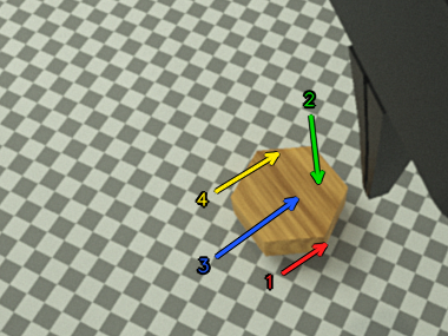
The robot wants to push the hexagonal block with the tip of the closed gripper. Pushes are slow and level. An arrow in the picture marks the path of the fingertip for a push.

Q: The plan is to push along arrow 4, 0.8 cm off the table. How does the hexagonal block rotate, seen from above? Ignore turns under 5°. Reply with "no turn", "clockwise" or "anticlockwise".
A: clockwise
